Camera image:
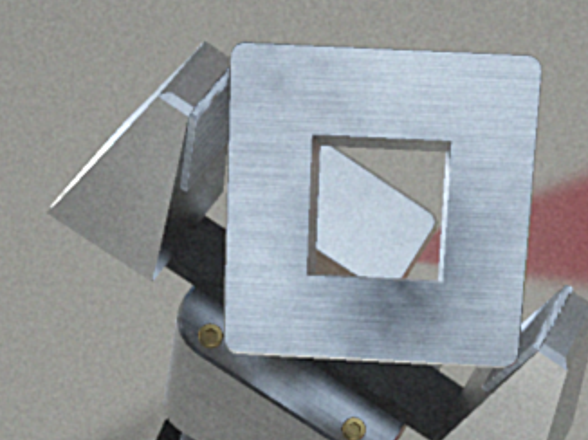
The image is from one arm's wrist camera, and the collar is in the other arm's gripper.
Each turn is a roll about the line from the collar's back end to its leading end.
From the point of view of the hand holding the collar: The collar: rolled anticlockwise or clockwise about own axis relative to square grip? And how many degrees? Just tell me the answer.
30° clockwise

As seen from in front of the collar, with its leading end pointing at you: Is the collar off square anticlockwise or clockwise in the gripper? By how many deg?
30° anticlockwise

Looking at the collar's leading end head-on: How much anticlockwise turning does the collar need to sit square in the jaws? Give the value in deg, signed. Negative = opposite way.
-30
